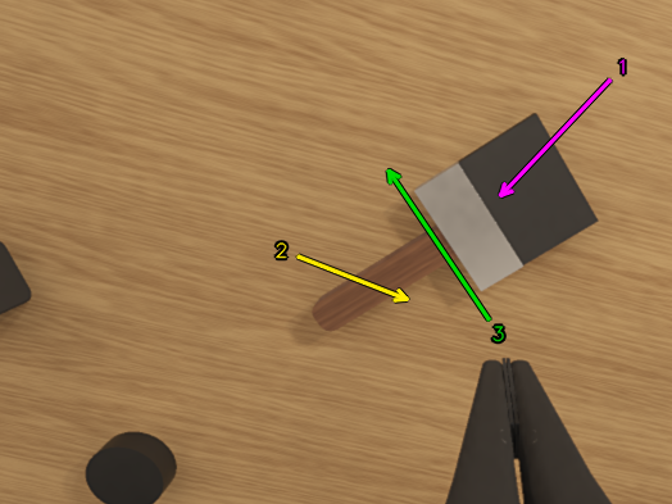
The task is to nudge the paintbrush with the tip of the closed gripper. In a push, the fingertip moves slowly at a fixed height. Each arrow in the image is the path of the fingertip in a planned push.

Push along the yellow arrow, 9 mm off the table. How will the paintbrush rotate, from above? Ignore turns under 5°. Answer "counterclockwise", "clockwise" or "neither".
counterclockwise
